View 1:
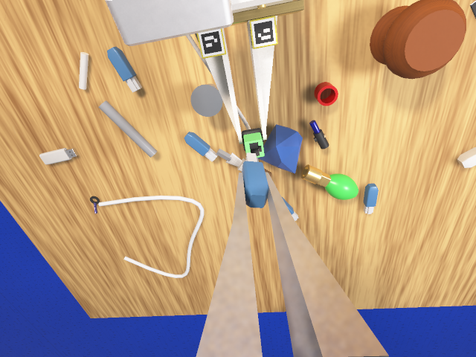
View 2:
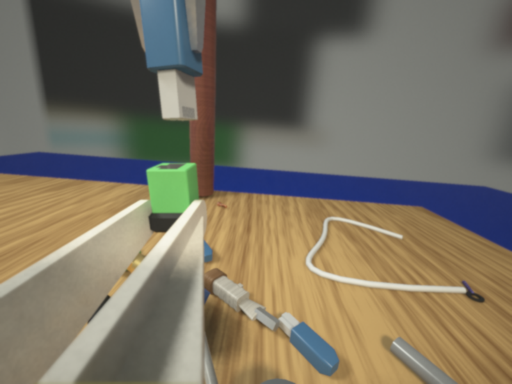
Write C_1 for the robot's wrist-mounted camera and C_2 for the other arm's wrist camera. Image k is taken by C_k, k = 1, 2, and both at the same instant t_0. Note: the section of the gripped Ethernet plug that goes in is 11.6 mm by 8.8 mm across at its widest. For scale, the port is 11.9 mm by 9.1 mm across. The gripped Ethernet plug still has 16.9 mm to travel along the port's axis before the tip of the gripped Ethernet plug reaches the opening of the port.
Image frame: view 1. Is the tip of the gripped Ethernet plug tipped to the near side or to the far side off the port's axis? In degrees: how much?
2° to the near side
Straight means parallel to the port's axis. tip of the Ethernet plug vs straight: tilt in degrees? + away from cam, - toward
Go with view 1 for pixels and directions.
-2°
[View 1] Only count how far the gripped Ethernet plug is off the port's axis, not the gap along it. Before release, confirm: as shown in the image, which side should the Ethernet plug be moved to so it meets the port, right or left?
Right
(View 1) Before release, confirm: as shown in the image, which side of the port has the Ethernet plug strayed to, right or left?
Left
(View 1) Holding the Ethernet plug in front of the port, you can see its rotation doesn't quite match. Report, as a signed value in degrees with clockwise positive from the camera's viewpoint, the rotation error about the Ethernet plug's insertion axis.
+16 degrees
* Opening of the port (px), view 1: [254, 149]
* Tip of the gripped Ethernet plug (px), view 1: [250, 159]
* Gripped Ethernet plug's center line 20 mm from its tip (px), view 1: [252, 174]
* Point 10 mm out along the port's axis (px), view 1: [255, 155]
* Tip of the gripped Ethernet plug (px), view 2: [181, 119]
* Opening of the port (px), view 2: [173, 166]
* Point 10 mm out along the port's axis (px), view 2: [170, 139]
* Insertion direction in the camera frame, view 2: [0.00, 0.96, 0.28]
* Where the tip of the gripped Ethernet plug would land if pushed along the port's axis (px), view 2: [185, 166]
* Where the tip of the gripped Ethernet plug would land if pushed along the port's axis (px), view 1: [248, 150]
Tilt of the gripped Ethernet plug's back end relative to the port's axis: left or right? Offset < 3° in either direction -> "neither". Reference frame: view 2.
neither
